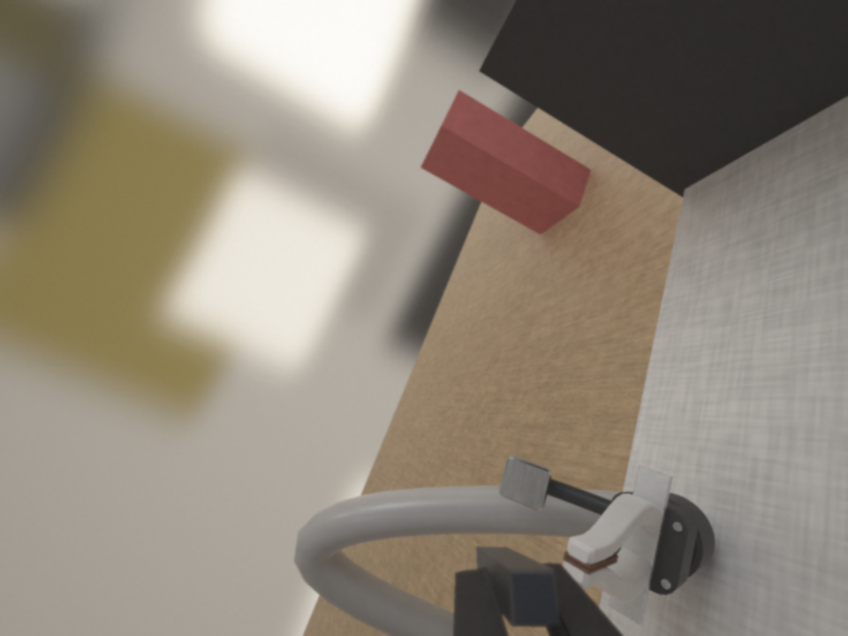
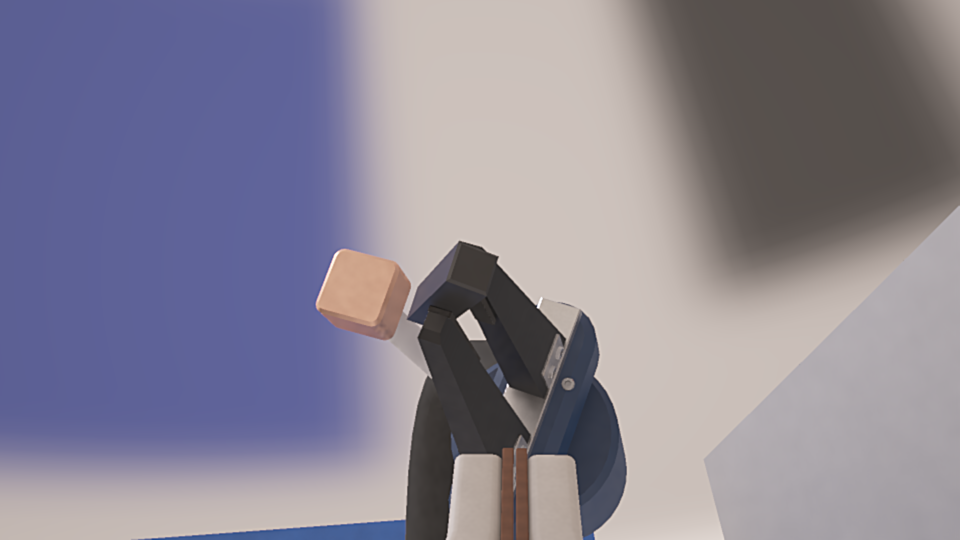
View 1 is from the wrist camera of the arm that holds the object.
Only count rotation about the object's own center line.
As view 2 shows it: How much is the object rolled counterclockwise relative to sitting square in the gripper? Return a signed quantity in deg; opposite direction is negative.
5

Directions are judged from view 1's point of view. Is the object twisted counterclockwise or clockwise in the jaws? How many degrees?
Clockwise, 5°

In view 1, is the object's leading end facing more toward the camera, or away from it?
Away

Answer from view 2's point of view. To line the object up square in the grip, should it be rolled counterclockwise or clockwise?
Clockwise
